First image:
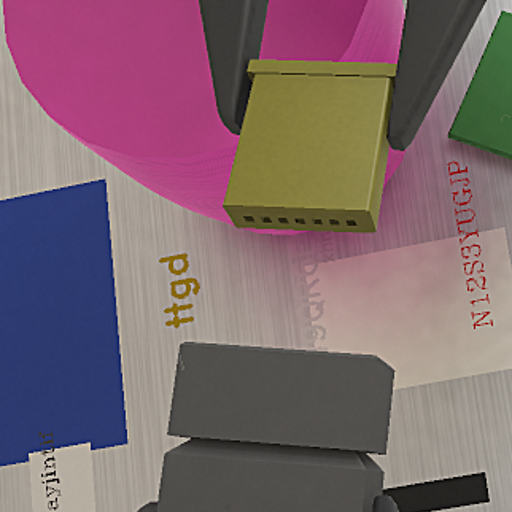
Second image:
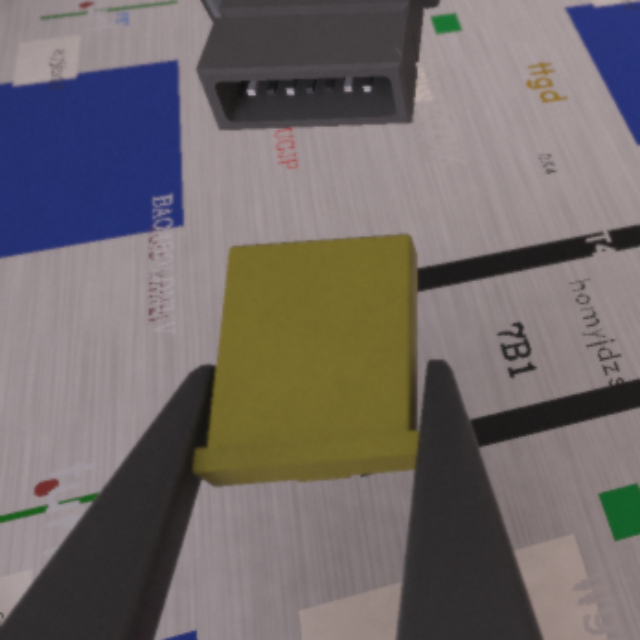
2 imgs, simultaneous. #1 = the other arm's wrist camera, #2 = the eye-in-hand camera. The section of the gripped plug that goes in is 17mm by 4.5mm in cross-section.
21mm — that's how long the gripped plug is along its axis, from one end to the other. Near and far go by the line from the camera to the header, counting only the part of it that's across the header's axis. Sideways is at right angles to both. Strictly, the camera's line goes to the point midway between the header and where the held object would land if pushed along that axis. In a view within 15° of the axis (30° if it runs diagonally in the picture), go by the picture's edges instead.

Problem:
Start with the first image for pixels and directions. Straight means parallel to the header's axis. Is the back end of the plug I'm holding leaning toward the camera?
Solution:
No.
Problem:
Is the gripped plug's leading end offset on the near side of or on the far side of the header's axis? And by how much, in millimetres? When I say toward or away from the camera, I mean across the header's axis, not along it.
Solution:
far side, 6.1 mm
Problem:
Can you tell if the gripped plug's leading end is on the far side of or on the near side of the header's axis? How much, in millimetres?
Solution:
far side, 6.1 mm
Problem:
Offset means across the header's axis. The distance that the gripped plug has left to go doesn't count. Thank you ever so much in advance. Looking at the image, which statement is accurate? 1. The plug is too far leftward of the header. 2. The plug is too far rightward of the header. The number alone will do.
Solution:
1
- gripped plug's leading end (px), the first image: (300, 221)
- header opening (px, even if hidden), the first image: (291, 354)
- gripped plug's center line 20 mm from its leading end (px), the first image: (326, 85)
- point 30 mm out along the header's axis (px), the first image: (324, 87)
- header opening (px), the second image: (307, 99)
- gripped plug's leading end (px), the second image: (325, 249)
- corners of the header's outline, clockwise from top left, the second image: (212, 82), (389, 75), (397, 116), (227, 122)
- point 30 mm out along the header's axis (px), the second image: (254, 328)
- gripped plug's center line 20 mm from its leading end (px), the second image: (315, 453)
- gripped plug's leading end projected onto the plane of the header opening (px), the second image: (345, 138)
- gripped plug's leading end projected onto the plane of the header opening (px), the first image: (283, 361)
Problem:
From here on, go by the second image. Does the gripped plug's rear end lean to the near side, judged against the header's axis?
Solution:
no
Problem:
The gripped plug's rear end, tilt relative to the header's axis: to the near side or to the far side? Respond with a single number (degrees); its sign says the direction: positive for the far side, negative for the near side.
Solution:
13
